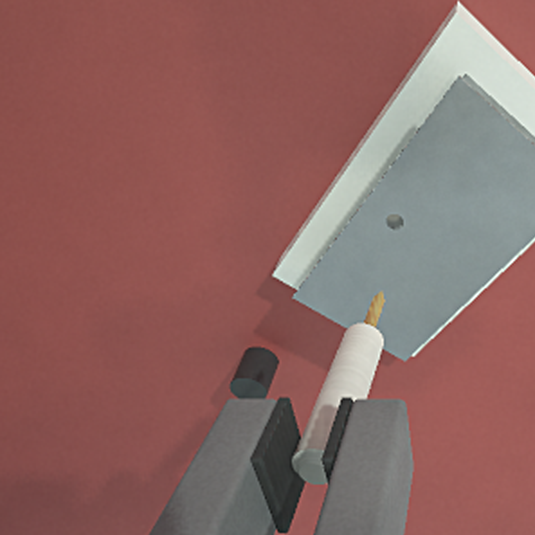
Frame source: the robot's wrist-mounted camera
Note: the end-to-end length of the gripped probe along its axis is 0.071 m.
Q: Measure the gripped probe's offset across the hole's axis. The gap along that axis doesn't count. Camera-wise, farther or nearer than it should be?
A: Nearer
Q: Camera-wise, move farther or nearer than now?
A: Farther
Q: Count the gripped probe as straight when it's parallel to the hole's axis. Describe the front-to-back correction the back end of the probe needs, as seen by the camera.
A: Leaning away from the camera
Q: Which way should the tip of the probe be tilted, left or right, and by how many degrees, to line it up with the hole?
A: Left, 4 degrees
